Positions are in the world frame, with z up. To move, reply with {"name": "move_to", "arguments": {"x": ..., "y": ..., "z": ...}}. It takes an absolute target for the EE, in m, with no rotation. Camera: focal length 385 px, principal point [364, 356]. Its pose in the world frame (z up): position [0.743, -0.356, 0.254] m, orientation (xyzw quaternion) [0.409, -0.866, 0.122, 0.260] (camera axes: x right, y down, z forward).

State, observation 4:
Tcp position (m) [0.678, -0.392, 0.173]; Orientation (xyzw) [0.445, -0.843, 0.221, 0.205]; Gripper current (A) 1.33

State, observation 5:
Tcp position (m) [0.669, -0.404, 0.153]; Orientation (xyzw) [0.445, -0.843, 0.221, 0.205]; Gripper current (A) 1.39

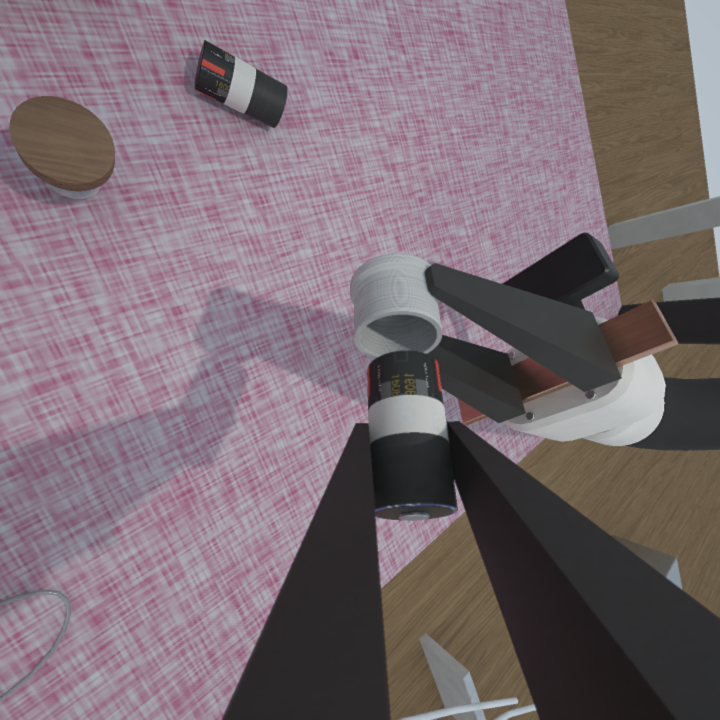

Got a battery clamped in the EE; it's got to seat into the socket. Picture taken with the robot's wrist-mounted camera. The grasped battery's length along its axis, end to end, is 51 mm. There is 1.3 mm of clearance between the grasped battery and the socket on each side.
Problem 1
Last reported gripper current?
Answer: 1.39 A
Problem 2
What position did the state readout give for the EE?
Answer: [0.669, -0.404, 0.153]
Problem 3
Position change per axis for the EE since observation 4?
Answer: [-0.009, -0.012, -0.020]
